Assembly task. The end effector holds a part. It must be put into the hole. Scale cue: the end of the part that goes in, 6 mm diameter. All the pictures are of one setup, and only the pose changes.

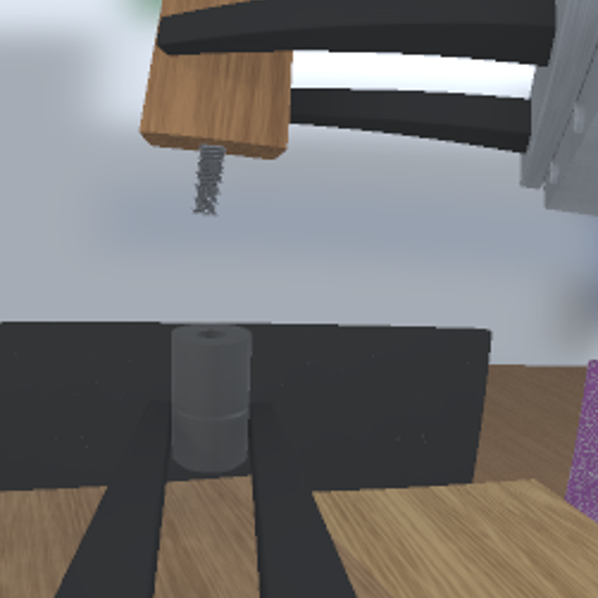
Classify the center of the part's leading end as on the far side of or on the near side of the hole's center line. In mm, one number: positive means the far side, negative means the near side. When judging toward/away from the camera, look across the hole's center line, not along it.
3.6

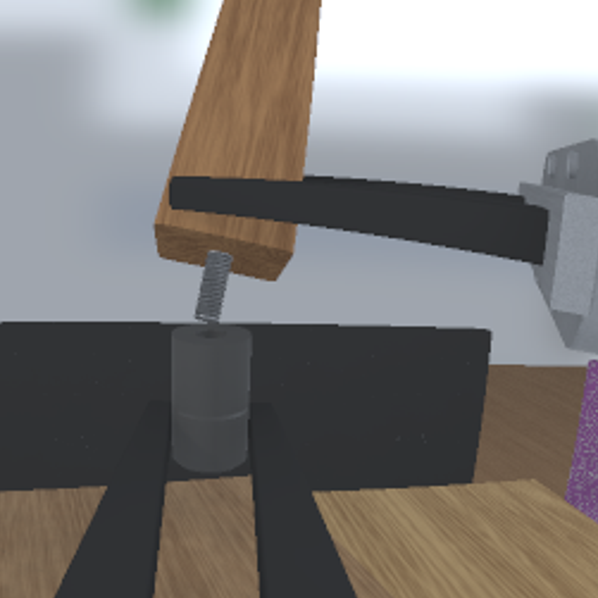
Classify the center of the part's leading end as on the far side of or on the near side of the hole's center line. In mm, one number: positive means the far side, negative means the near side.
0.5

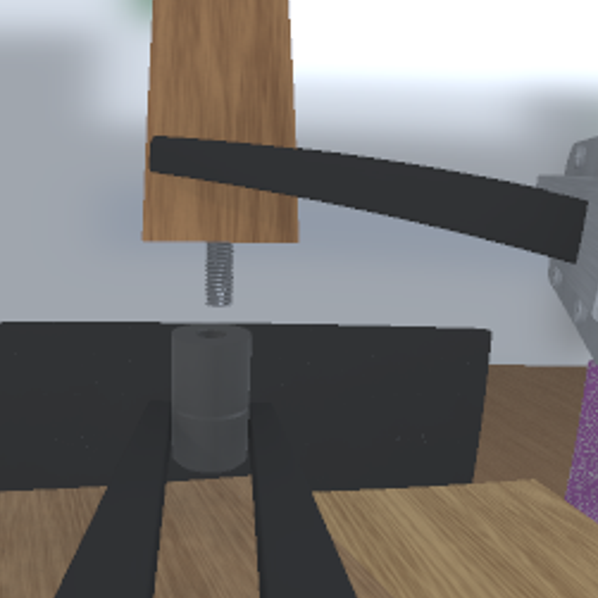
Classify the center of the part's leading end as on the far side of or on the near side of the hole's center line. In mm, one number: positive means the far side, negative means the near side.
-3.9

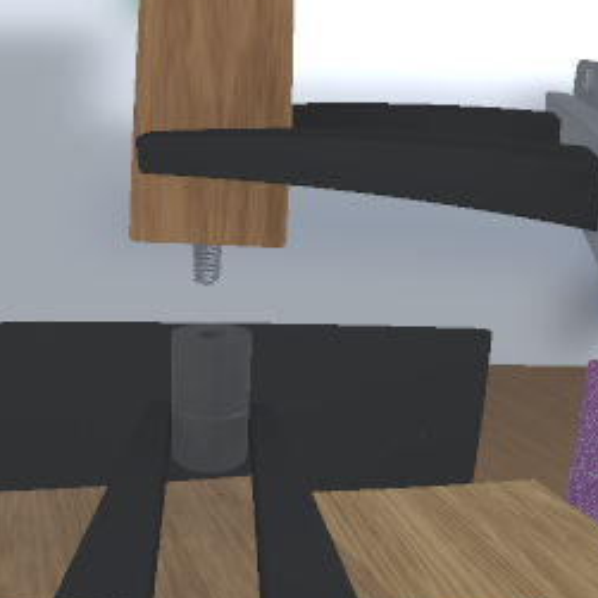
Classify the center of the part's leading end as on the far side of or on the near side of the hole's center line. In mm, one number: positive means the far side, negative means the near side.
-0.4

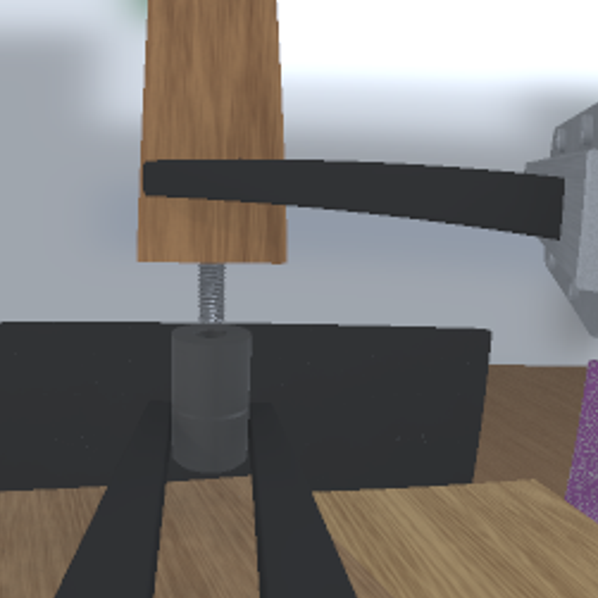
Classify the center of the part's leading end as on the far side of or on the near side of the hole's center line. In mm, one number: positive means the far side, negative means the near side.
0.0

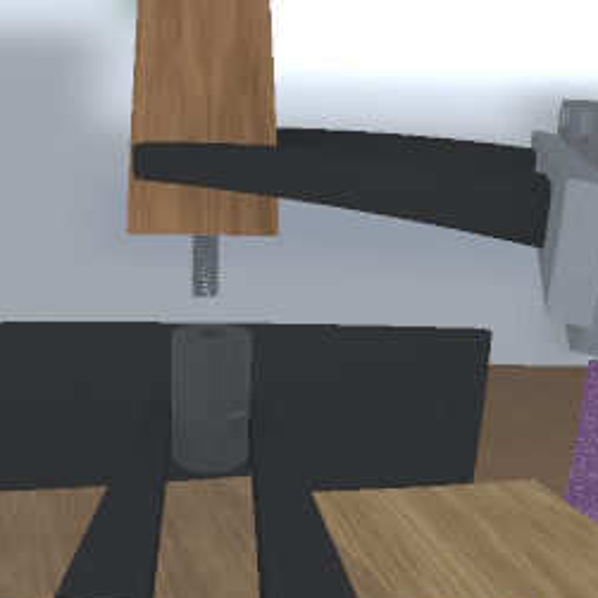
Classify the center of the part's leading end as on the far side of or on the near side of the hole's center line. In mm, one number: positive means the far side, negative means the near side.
-0.2

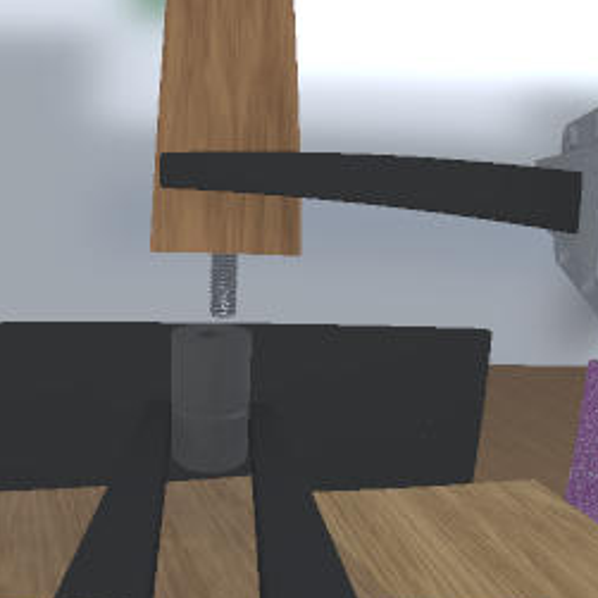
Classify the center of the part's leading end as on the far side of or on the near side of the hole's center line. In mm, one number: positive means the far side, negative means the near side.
-1.0

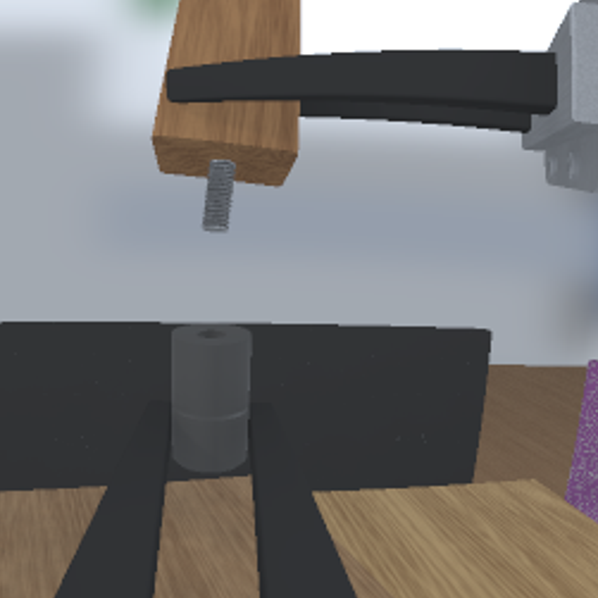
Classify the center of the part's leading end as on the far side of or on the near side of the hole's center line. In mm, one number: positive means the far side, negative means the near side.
1.4
